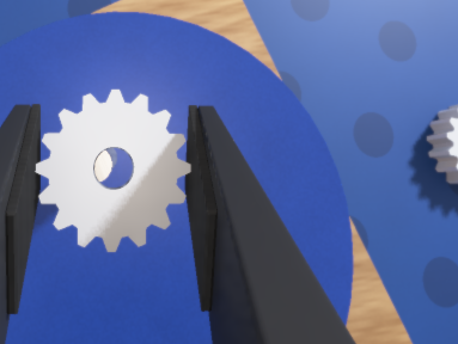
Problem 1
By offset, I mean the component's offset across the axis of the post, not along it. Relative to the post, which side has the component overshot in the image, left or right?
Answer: Right

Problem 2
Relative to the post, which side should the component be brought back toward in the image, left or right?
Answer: Left

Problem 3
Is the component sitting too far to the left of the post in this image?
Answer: No

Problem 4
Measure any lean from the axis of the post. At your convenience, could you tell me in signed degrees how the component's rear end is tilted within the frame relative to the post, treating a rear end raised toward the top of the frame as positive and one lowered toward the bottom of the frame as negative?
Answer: +1.7°

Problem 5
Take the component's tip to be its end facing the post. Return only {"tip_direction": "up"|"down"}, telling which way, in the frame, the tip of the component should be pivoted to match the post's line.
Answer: {"tip_direction": "up"}

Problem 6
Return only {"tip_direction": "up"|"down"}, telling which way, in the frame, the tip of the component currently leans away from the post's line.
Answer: {"tip_direction": "down"}
